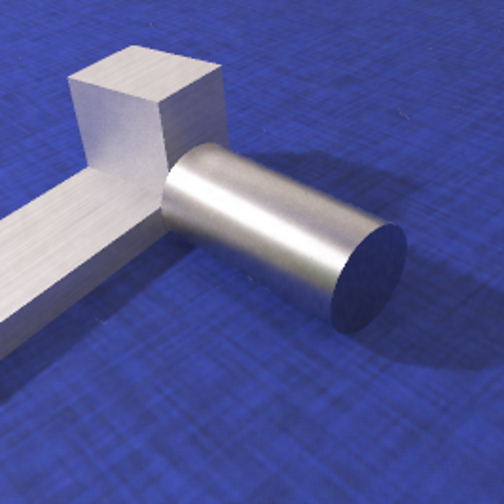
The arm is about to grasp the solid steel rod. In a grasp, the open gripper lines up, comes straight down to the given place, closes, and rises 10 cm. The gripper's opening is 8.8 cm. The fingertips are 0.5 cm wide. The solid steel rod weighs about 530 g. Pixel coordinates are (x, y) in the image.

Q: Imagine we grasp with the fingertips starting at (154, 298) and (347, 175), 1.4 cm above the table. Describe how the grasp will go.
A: It's held firmly, and lifts cleanly.
